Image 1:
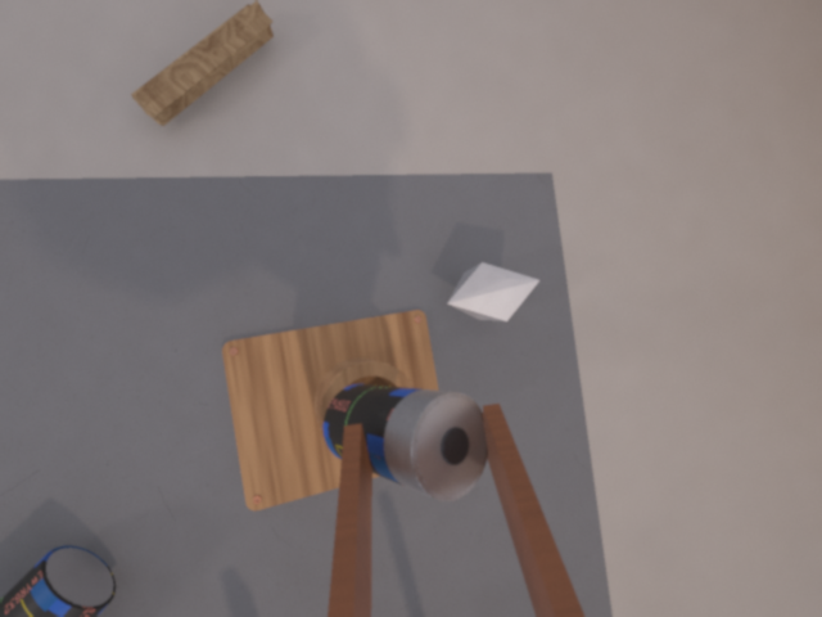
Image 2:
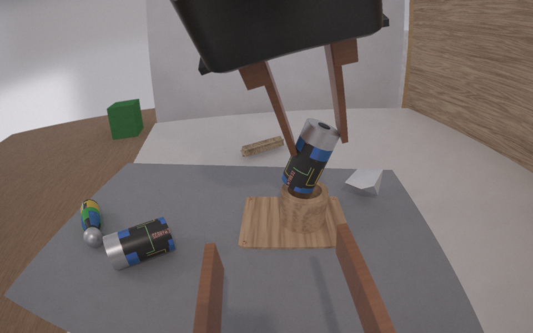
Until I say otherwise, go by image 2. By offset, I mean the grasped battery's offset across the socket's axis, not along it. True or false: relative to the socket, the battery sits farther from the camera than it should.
False

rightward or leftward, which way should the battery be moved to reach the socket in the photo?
rightward

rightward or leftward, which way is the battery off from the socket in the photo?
leftward

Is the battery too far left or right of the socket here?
left

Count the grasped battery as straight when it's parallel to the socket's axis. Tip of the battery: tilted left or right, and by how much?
Left by 20°

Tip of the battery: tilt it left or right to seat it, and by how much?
Right by 20°
